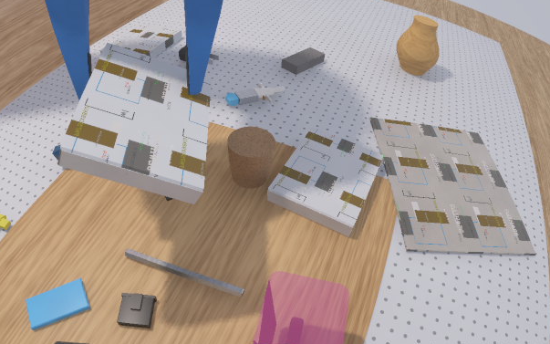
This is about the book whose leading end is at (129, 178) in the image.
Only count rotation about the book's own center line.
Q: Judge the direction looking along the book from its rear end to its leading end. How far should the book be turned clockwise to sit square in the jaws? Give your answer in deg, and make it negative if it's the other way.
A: 21.5
